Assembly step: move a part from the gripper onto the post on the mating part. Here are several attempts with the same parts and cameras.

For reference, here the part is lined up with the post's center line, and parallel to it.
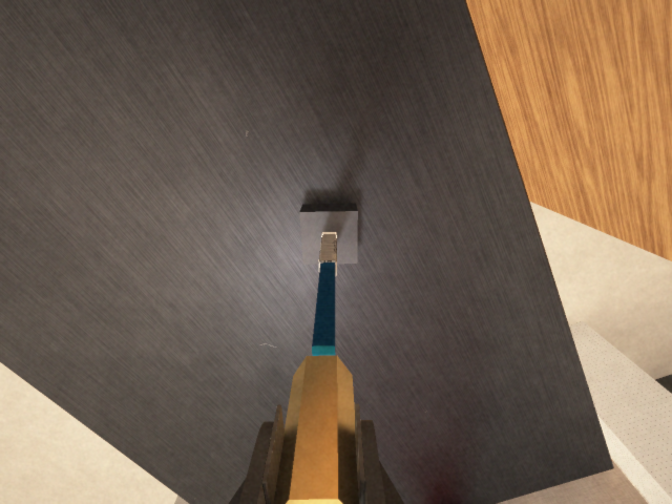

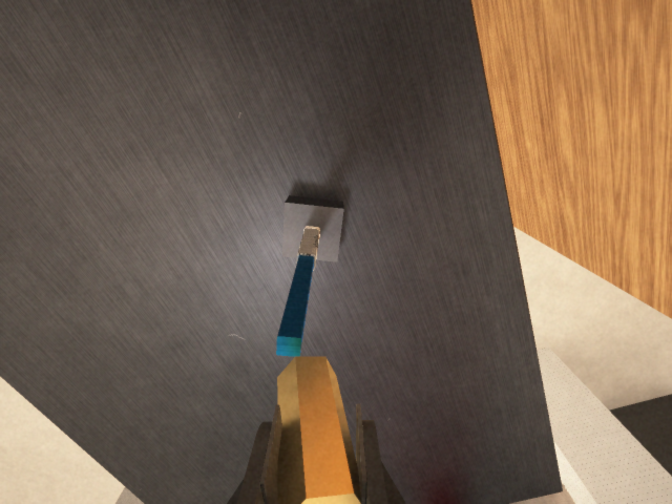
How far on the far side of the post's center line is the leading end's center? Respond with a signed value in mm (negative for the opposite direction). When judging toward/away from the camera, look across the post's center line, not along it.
6

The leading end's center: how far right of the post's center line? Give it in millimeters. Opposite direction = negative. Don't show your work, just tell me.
9

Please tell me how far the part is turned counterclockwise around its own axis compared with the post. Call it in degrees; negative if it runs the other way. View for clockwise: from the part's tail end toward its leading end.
-2

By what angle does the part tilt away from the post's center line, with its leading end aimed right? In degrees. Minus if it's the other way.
-10
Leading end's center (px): [307, 376]
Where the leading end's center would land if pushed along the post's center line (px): [309, 360]
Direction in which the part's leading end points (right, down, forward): [-0.18, -0.39, 0.90]
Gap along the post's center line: 8 mm
